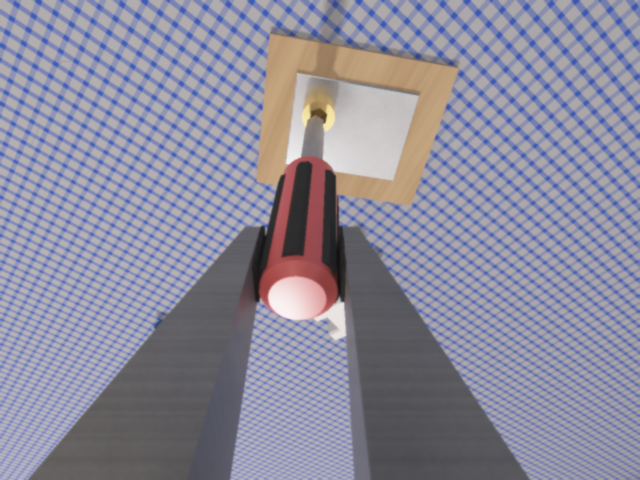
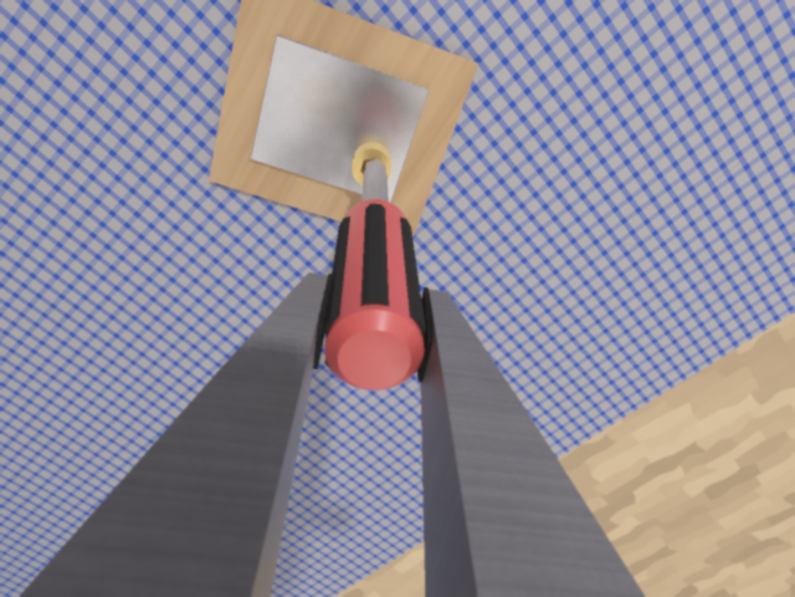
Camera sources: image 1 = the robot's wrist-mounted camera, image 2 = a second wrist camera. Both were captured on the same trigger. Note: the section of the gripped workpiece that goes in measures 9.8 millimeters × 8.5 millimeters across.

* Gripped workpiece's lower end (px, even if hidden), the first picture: (315, 124)
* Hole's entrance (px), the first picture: (318, 117)
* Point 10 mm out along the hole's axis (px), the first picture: (318, 124)
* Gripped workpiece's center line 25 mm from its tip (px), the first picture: (313, 142)
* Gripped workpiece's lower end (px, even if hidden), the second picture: (375, 169)
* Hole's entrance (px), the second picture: (371, 168)
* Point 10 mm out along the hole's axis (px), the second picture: (371, 175)
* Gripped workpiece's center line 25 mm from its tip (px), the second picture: (375, 189)
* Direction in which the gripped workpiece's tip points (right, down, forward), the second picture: [-0.03, -0.51, 0.86]
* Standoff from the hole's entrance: 6 mm
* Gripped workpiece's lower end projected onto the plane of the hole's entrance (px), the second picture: (375, 166)
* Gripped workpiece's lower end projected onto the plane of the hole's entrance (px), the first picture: (315, 119)

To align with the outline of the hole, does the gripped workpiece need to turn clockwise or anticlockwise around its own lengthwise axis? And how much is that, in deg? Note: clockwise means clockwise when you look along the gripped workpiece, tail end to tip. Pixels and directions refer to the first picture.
Clockwise, 9.6 degrees

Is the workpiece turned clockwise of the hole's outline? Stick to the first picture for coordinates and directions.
No.

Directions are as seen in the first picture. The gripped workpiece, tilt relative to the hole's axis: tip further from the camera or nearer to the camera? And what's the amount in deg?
Further, 2.2 degrees

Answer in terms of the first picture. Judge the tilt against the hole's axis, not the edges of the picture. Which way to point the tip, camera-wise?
Toward the camera.

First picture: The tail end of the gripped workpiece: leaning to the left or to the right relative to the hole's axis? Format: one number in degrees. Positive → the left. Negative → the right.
0.9

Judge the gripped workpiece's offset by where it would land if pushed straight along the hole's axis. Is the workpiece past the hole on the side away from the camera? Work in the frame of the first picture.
Yes

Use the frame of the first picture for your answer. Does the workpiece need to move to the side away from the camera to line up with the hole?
No
